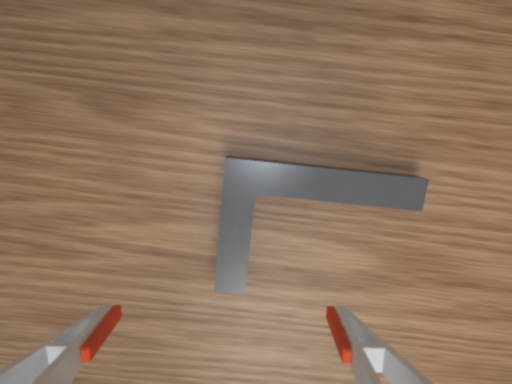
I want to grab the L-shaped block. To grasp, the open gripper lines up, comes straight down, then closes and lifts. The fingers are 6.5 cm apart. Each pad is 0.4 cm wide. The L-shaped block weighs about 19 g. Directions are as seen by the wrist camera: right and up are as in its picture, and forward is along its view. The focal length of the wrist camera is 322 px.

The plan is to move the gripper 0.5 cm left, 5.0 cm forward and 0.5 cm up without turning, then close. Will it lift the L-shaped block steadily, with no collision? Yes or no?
Yes

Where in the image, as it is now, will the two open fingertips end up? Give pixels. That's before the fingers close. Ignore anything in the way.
(155, 260) and (292, 261)

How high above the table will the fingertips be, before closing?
0.4 cm

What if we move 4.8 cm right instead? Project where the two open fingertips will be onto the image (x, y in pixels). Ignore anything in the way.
(273, 310) and (476, 311)

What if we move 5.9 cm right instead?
(305, 310) and (509, 311)

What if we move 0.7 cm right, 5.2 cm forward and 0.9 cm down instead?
(180, 290) and (316, 291)
